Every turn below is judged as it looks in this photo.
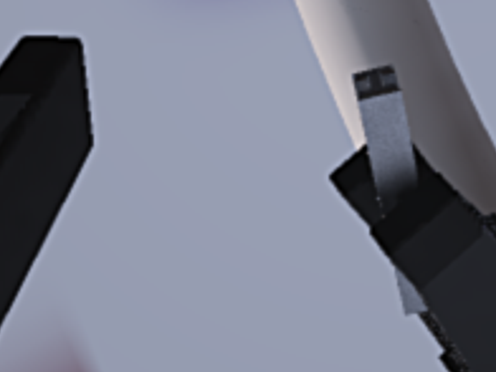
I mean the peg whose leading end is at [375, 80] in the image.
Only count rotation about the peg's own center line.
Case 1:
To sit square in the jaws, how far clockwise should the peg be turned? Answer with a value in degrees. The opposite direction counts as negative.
-18
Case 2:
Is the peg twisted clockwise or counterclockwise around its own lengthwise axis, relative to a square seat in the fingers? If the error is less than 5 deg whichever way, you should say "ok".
clockwise
